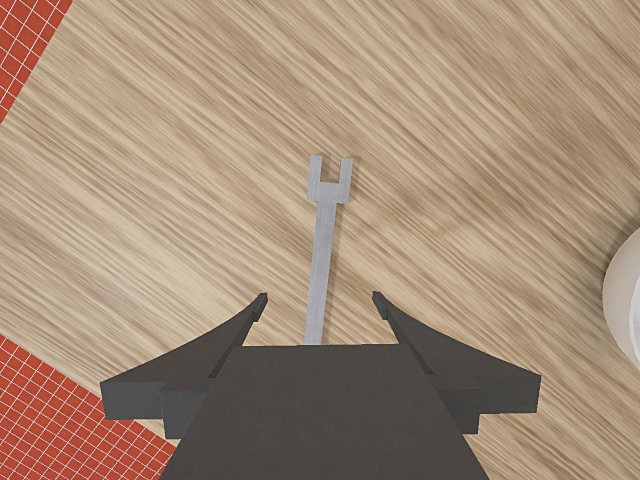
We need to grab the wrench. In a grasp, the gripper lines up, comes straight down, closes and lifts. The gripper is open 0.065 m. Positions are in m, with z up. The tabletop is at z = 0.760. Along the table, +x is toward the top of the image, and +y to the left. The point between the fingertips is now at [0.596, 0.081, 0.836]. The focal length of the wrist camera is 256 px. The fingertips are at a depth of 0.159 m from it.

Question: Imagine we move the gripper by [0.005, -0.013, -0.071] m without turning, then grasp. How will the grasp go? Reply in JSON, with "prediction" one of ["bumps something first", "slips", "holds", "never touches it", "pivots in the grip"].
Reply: {"prediction": "holds"}

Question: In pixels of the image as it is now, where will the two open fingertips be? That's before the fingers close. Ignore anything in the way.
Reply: [298, 261] and [370, 260]

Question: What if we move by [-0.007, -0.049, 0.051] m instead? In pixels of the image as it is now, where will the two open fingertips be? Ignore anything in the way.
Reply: [357, 355] and [507, 353]

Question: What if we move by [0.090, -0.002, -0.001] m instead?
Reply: [266, 145] and [380, 144]

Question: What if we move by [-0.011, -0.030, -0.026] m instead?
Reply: [316, 297] and [405, 296]

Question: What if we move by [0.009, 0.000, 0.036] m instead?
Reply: [252, 307] and [388, 305]

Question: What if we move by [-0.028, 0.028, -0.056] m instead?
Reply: [248, 303] and [324, 302]

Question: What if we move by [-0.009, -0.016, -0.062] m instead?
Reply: [300, 279] and [375, 278]

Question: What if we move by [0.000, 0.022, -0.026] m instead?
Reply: [244, 283] and [334, 281]

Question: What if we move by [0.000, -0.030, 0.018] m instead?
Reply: [316, 309] and [433, 307]
